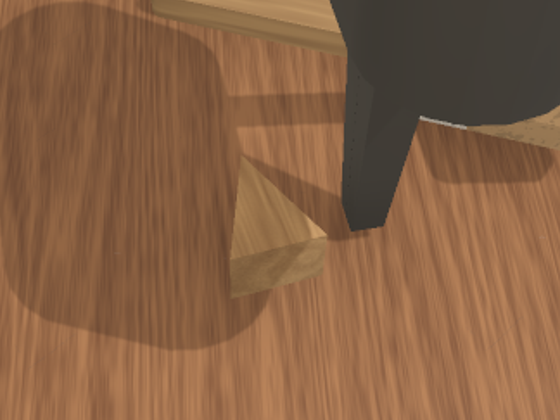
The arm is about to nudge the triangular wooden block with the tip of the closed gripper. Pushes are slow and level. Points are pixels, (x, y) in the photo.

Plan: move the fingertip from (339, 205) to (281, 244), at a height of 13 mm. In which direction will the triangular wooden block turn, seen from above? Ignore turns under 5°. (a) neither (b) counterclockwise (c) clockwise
c
